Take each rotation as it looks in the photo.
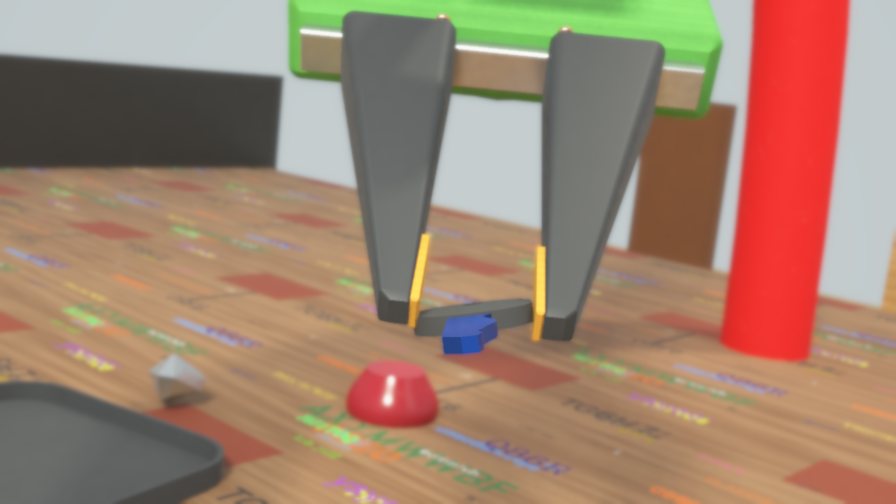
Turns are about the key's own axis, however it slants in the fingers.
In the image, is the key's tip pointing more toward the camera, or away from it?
toward
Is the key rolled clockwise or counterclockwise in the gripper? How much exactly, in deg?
counterclockwise, 13°
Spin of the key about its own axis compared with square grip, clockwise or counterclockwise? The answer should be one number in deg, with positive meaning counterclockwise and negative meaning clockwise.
13
